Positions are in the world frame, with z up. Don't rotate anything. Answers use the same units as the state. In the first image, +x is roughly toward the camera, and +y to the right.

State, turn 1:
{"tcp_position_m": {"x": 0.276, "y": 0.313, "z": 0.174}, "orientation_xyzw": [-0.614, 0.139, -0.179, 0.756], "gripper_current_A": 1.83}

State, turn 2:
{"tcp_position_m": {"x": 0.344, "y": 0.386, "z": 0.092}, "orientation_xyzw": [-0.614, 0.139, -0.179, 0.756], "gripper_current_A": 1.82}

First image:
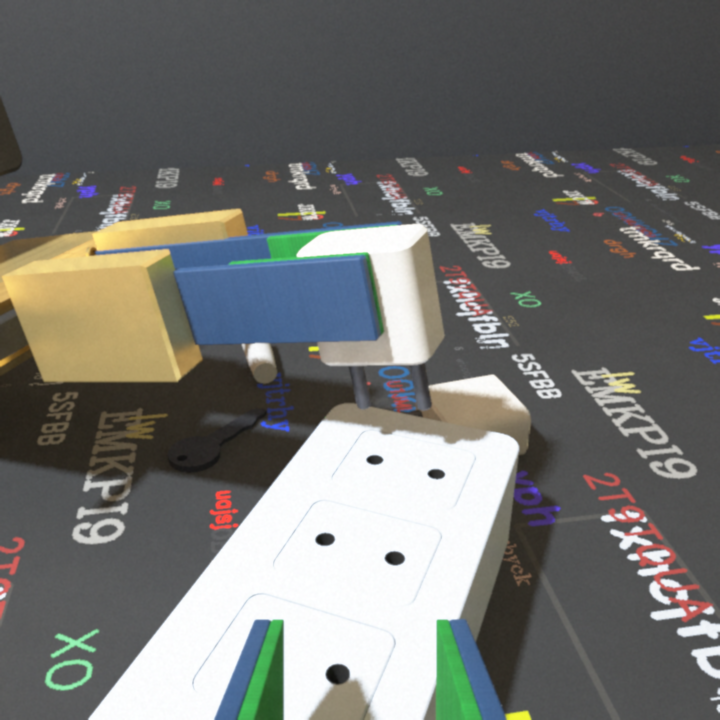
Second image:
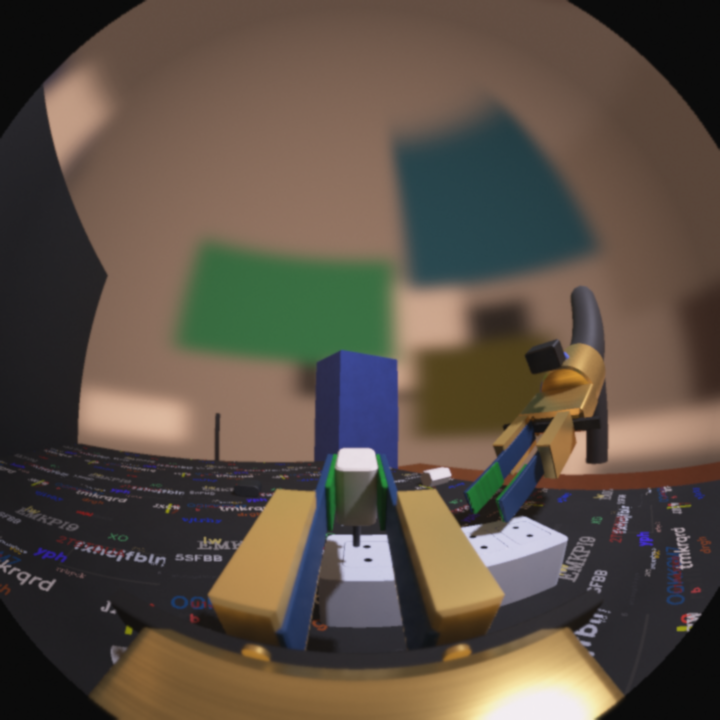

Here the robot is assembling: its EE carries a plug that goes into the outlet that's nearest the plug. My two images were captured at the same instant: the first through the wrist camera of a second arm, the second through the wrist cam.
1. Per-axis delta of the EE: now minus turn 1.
{"x": 0.068, "y": 0.073, "z": -0.082}

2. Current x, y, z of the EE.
{"x": 0.344, "y": 0.386, "z": 0.092}
